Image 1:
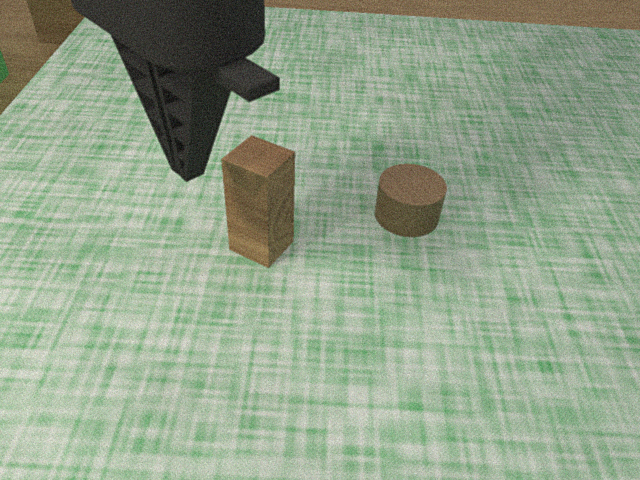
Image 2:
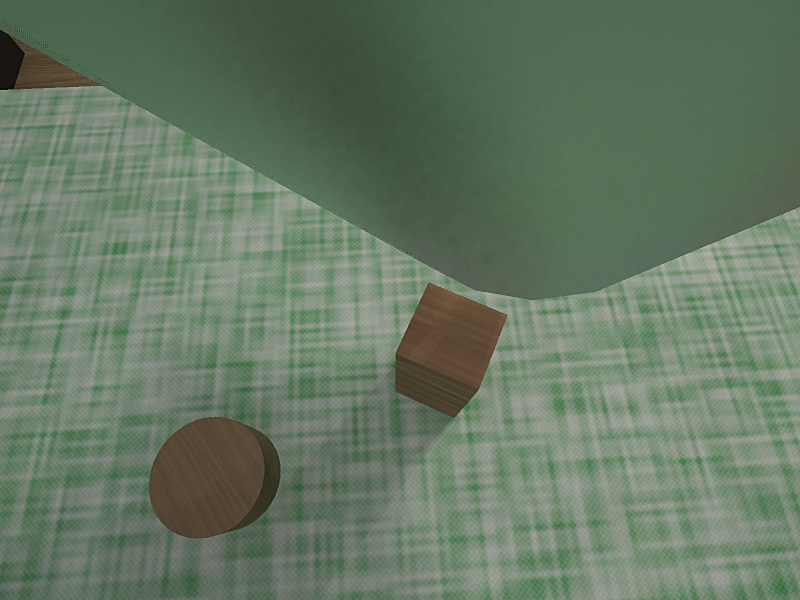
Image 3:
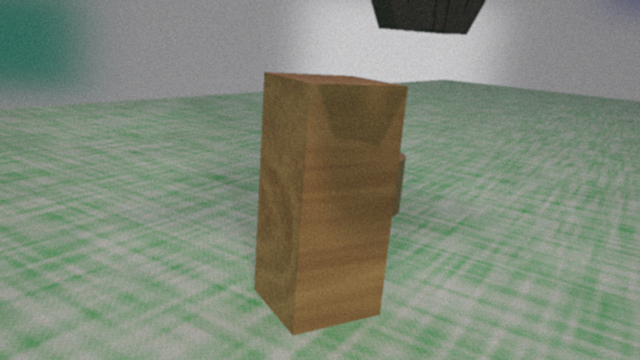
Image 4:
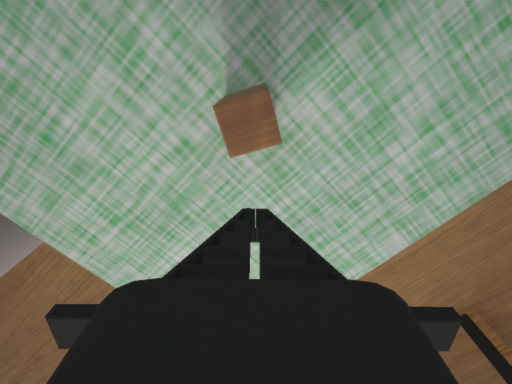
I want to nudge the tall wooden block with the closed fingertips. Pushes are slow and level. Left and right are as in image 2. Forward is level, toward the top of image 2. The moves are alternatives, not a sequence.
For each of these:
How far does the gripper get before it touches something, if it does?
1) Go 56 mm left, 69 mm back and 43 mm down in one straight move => About 33 mm
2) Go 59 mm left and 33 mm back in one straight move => All the way
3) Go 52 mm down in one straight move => All the way
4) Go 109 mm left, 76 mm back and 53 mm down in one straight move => About 39 mm
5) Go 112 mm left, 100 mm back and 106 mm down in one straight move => About 36 mm
